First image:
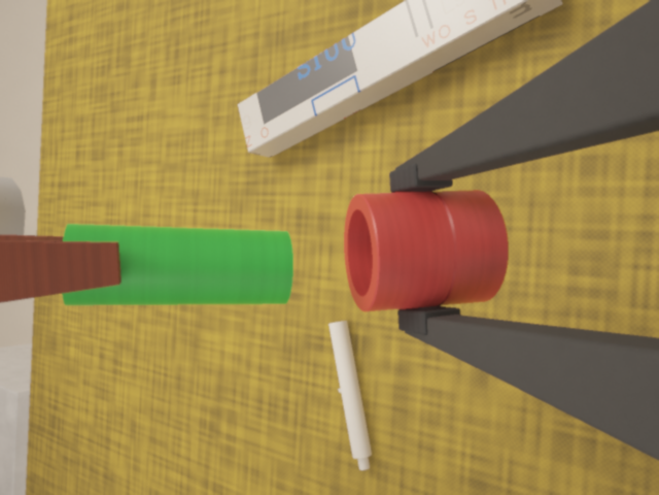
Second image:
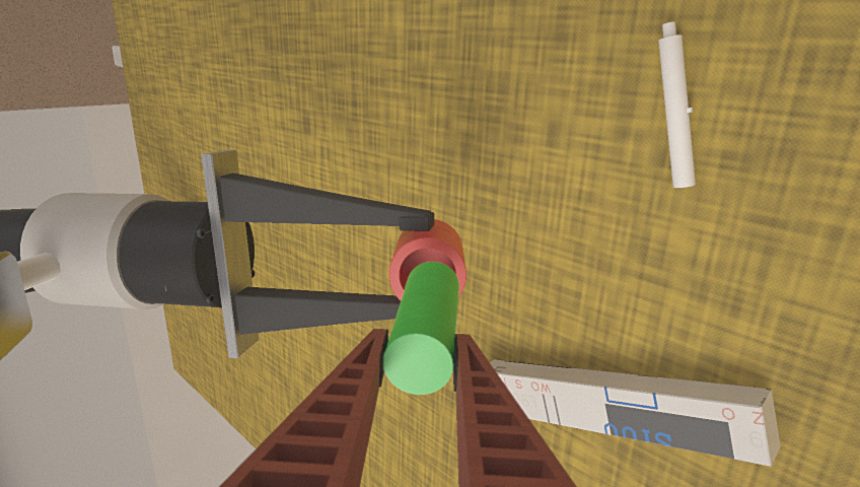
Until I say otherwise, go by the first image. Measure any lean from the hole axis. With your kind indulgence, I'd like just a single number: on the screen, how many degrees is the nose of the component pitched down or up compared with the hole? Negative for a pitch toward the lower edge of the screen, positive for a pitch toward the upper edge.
-4.3°
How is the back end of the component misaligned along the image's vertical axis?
Tilted up
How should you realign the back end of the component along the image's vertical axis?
Tilt it down
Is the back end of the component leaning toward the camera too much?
Yes
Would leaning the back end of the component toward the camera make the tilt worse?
Yes
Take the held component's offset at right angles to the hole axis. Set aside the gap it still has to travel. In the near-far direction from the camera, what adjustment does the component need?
Move it nearer the camera.
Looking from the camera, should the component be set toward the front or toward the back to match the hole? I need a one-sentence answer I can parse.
It should be set toward the front.
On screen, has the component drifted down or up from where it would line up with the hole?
Down
